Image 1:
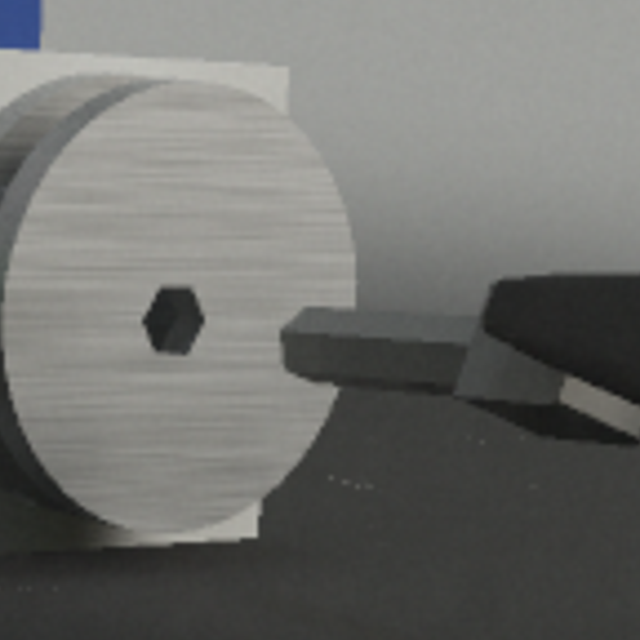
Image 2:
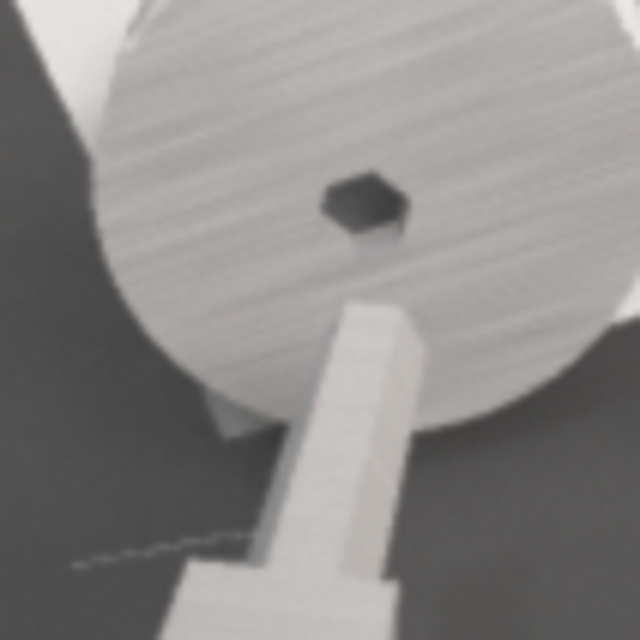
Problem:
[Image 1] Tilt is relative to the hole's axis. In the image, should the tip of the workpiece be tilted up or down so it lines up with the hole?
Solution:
up
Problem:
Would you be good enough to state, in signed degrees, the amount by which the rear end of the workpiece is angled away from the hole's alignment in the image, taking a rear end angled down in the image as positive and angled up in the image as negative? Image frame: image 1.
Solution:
-3°
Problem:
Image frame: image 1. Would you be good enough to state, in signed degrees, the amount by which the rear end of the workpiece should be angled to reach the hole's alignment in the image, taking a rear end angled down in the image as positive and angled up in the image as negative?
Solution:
+3°
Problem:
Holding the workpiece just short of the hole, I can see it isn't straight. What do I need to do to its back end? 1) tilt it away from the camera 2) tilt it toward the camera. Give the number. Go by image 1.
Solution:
1
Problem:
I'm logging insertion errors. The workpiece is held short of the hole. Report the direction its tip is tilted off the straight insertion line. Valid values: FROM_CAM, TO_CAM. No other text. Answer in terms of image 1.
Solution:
FROM_CAM
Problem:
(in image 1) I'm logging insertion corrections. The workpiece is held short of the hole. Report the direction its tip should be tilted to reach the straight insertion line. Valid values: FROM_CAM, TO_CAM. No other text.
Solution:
TO_CAM
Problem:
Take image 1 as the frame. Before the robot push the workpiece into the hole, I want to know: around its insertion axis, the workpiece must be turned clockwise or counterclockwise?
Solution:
Counterclockwise
